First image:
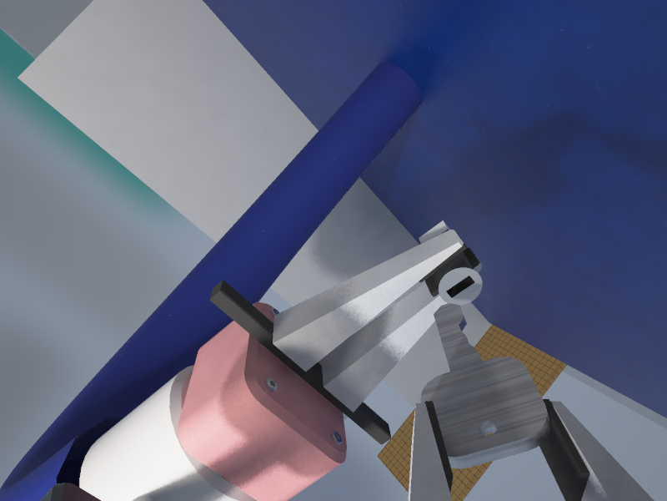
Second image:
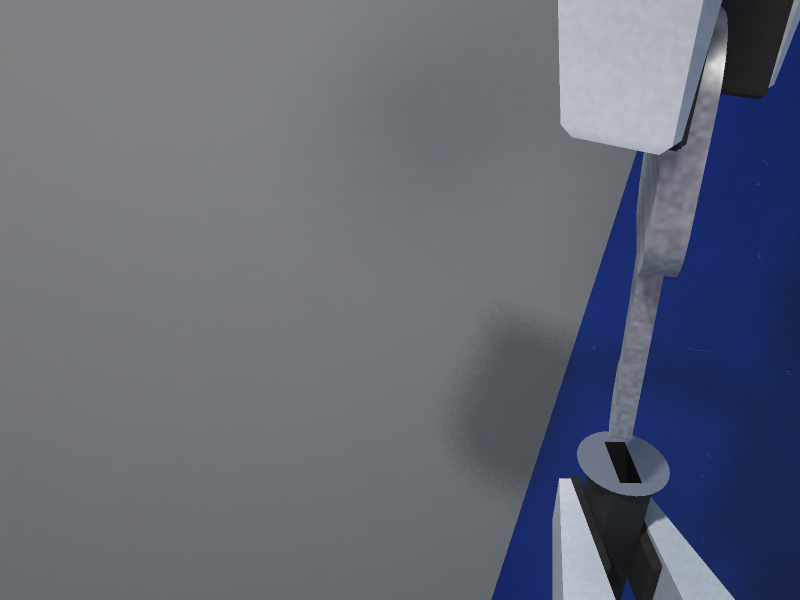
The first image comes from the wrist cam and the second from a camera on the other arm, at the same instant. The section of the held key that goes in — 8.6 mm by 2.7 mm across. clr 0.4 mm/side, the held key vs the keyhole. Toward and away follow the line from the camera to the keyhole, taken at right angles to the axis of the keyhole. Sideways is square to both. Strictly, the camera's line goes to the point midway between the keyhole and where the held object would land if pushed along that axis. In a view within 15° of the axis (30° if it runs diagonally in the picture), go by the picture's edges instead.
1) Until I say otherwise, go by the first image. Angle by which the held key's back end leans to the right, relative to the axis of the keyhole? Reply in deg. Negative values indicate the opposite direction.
-2
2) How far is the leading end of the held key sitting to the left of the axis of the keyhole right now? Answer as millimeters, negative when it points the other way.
7
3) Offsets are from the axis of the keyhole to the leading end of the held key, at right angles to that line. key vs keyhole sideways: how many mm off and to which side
7 mm, left
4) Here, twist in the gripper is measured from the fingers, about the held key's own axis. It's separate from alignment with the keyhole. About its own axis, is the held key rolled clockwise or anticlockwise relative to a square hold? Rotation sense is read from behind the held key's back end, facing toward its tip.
Anticlockwise
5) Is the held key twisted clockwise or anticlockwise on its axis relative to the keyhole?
Clockwise
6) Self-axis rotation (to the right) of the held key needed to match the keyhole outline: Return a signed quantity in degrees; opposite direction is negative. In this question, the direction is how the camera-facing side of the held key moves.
-17
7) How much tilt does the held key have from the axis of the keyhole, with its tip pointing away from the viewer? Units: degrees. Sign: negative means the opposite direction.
3
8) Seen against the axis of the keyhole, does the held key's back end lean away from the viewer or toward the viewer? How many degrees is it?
Toward, 3 degrees
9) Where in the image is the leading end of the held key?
(446, 307)
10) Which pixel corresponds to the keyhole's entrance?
(460, 286)
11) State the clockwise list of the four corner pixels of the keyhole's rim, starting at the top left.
(445, 291), (469, 275), (475, 282), (451, 298)
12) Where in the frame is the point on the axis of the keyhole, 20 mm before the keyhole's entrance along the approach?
(477, 322)
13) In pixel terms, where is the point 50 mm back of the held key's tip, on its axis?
(487, 427)
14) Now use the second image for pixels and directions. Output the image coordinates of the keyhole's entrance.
(622, 461)
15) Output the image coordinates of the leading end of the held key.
(618, 432)
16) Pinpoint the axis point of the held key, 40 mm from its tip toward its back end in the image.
(666, 170)
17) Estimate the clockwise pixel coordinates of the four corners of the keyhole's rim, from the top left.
(604, 441), (624, 442), (642, 483), (620, 483)
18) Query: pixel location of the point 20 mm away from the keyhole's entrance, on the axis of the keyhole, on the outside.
(647, 362)
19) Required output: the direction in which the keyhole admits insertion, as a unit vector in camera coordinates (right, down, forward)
[0.00, 0.86, 0.50]
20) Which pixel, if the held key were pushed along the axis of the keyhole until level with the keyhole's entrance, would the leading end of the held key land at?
(605, 488)
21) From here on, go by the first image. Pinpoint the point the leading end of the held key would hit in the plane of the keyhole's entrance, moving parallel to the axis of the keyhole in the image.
(438, 288)
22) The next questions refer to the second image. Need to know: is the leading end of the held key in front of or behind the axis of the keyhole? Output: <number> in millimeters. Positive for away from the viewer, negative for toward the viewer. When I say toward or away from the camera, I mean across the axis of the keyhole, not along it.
-7
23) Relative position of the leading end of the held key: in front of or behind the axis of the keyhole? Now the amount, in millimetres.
In front, 7 mm
